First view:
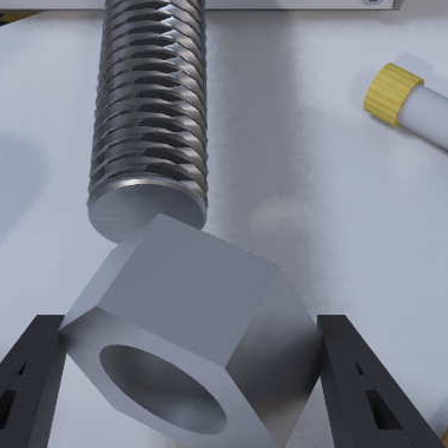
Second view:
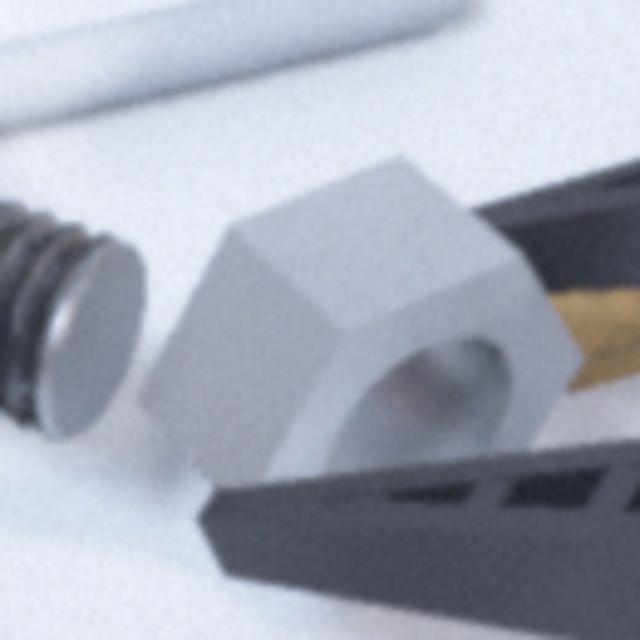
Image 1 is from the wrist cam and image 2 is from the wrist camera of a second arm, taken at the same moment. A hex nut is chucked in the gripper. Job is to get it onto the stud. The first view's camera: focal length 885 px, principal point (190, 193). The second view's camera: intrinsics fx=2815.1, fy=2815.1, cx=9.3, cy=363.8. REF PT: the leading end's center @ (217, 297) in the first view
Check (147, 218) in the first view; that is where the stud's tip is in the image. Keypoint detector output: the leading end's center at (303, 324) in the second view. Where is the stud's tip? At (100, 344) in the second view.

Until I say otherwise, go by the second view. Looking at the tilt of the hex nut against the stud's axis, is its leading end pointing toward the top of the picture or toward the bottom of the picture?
up

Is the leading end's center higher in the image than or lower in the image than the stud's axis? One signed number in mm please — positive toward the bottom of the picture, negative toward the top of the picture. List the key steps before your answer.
Leading end at (303, 324), stud at (100, 344)
Gap along the axis ≈ 14.9 mm
Pushed straight on, it lands at (158, 273)
Its miss has a component of 86.3 px toward the top of the picture
Scale that way ≈ 10.93 px/mm
Offset = 86.3 / 10.93 = 7.9 mm
=> -7.9

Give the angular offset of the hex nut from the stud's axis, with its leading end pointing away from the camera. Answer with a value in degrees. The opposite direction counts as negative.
21

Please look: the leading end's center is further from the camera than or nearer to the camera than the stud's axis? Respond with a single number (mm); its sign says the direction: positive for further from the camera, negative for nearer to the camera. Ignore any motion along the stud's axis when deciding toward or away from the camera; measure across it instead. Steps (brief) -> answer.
The second view: leading end at (303, 324), stud at (100, 344)
The first view: leading end at (217, 297), stud at (147, 218)
Let g be the gap along the axis, d the offset away from the second view's camera, and s the offset downward in the second view
s ≈ -7.9 mm
In the second view it looks 16.6 mm out along the axis: 0.93 g + 0.36 d + 0.01 s = 16.6
In the first view it looks 11.0 mm across the axis (right is positive): 0.76 d - 0.65 s = 11.0
Solving: g = 14.9 mm, d = 7.7 mm
=> 7.7

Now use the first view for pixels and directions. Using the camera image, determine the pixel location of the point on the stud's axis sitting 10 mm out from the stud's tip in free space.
(145, 271)

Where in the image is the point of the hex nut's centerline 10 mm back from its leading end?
(186, 350)

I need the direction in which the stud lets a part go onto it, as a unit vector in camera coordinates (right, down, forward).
[0.00, -0.79, 0.61]

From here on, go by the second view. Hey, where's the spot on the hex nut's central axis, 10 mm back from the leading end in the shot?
(370, 387)

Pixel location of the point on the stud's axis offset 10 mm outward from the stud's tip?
(199, 380)

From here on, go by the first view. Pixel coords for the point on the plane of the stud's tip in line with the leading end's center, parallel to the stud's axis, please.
(216, 217)
